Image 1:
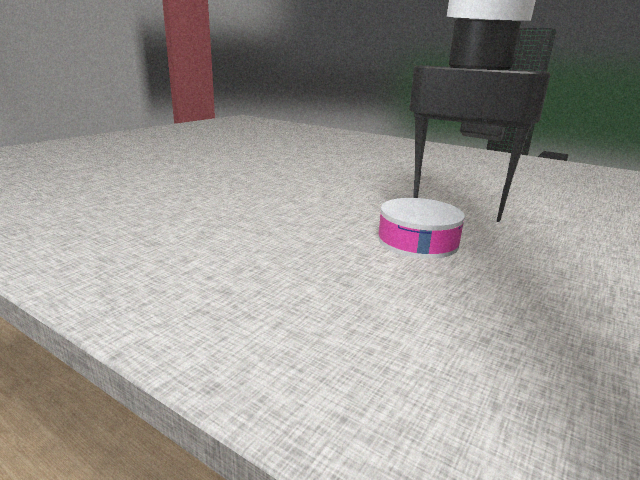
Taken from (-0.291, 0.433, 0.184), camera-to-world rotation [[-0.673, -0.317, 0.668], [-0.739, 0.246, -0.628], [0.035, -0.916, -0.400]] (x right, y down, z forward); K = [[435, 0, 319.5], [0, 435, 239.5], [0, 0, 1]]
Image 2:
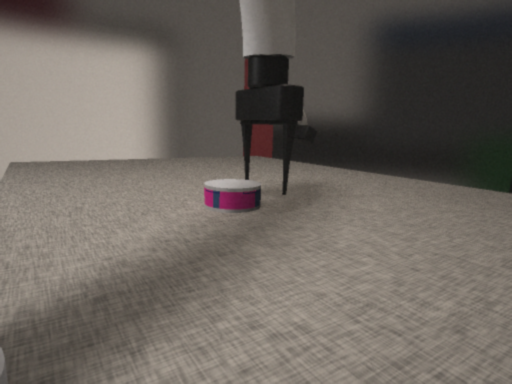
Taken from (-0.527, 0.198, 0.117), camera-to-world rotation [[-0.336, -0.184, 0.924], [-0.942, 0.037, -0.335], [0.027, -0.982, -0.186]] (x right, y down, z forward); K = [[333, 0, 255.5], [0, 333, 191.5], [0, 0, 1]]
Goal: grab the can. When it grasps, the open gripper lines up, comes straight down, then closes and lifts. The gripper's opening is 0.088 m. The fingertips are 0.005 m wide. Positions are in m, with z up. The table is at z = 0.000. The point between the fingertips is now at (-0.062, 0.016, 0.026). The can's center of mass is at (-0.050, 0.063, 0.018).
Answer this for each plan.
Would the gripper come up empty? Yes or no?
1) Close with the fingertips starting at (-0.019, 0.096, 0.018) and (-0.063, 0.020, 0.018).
No
